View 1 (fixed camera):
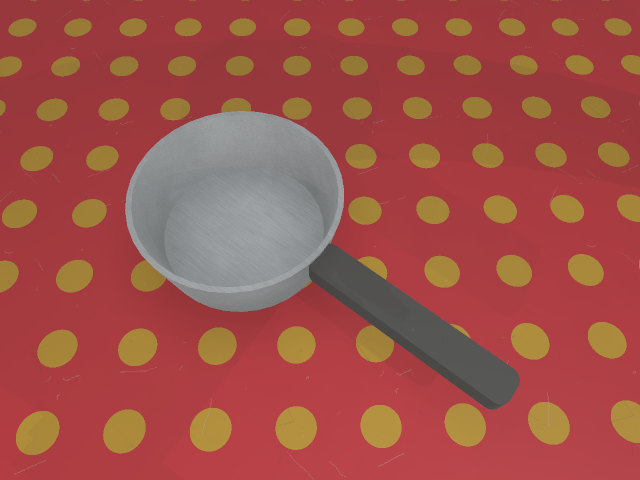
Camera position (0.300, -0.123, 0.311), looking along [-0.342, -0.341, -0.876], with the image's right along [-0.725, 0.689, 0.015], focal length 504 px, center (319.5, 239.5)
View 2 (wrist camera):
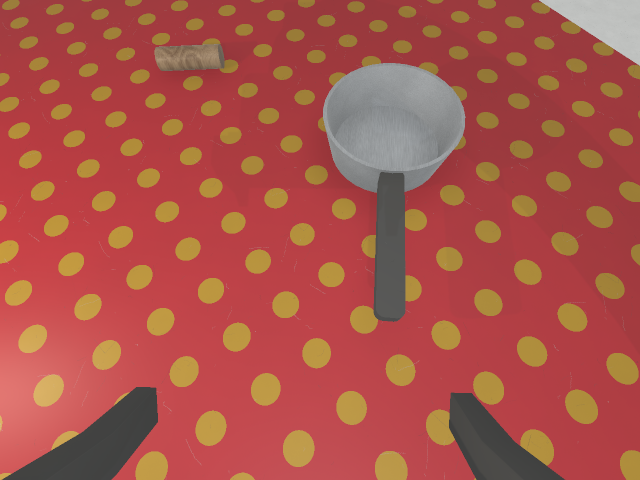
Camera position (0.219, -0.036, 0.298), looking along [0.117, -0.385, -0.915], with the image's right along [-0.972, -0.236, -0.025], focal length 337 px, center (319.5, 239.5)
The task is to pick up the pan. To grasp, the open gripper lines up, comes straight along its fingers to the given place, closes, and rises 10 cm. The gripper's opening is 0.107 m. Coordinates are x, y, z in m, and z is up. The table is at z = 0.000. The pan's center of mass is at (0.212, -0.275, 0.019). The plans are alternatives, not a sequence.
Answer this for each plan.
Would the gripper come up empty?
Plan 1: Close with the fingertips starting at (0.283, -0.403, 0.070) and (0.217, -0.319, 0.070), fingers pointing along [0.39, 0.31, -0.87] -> Yes
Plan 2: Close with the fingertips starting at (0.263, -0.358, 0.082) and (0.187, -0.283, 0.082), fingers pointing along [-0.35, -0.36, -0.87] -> Yes
